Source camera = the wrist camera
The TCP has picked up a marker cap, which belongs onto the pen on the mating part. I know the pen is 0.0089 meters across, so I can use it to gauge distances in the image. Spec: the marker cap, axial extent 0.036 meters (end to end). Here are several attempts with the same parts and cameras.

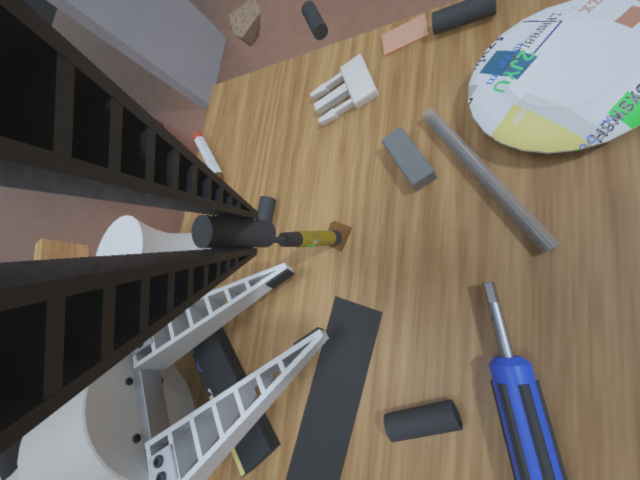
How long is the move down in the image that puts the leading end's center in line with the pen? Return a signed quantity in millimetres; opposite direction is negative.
3
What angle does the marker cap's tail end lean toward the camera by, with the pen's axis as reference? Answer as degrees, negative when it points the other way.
2
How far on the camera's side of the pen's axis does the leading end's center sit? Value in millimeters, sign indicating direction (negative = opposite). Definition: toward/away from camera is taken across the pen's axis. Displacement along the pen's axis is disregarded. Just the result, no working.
5
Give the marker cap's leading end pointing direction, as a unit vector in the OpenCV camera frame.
[0.56, 0.02, 0.83]

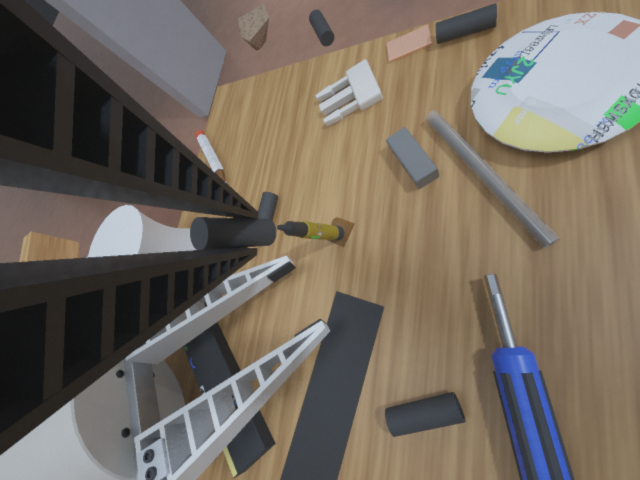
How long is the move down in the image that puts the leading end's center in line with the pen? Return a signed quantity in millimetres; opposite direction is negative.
-3
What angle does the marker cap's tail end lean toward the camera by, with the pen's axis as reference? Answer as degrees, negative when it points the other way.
-4
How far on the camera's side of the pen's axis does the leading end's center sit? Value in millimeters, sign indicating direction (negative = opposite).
3
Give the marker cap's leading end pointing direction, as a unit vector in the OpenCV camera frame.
[0.62, -0.02, 0.79]

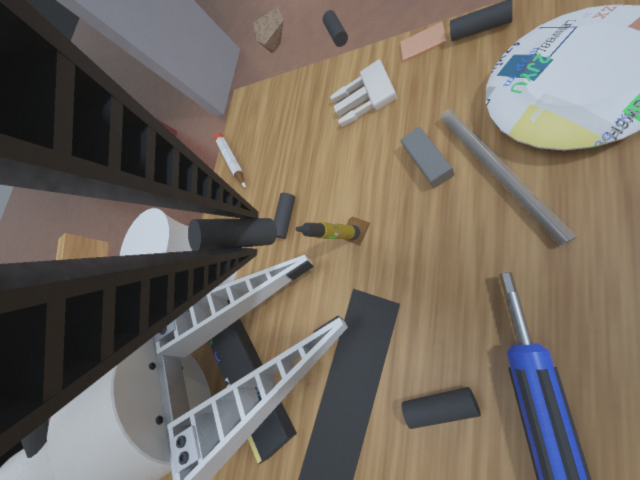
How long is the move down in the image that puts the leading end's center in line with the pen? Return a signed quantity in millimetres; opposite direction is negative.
-2
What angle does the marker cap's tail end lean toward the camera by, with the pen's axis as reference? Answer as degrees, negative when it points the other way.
-9
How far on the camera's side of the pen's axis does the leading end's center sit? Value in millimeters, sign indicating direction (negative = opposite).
2
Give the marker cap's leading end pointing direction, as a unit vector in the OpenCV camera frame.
[0.72, -0.05, 0.69]

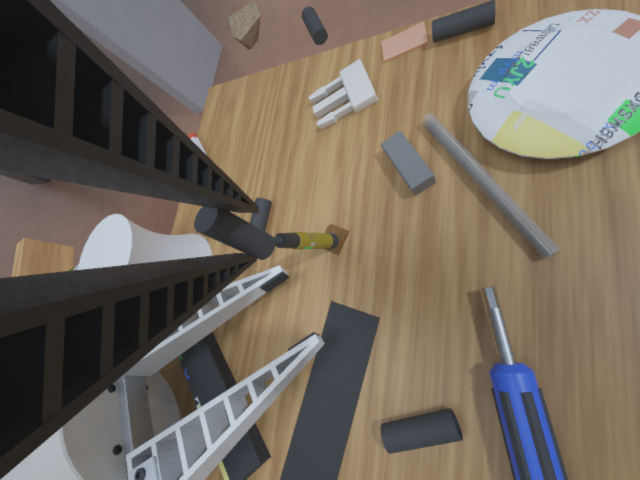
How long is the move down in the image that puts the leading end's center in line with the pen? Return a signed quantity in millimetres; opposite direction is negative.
-3
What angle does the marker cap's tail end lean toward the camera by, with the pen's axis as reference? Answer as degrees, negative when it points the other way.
1
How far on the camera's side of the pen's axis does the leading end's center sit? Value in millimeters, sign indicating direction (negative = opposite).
2
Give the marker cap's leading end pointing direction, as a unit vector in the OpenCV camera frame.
[0.51, 0.36, 0.78]

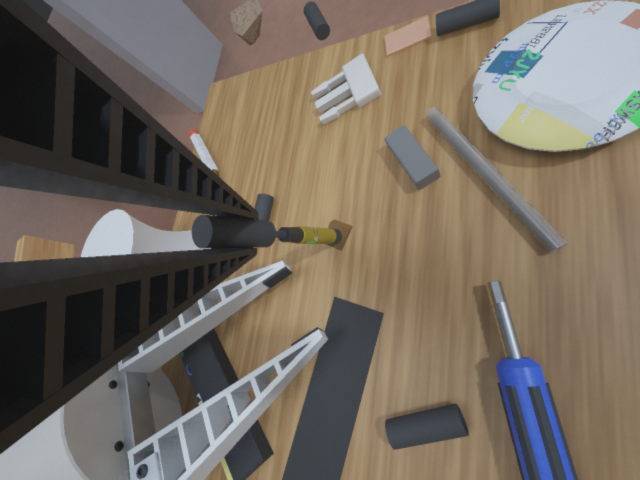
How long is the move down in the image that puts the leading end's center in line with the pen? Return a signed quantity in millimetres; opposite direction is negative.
0
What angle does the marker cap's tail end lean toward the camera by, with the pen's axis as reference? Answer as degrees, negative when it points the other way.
0
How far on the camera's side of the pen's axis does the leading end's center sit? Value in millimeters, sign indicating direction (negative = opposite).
0
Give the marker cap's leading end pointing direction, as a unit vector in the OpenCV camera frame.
[0.56, 0.02, 0.83]

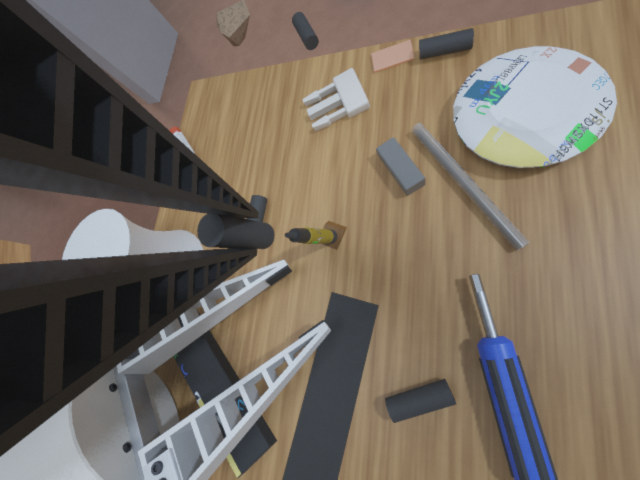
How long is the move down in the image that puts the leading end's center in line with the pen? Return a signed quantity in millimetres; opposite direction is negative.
-1
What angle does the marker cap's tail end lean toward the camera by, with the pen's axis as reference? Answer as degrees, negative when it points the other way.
2
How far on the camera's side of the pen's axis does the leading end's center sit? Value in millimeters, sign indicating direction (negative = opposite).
-3
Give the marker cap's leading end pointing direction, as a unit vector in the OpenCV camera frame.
[0.40, 0.07, 0.91]

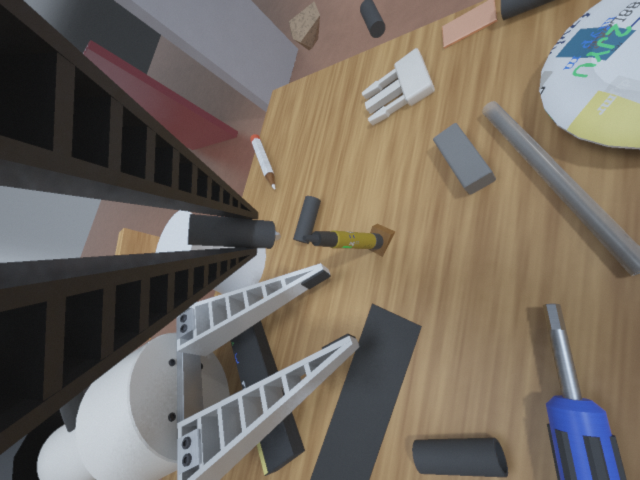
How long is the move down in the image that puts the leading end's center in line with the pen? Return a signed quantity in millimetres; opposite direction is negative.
1
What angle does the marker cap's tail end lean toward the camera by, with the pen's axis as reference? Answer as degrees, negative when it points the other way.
-18
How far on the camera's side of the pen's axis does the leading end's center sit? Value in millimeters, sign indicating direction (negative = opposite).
-1
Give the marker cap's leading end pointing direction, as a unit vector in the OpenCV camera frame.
[0.90, 0.07, 0.42]
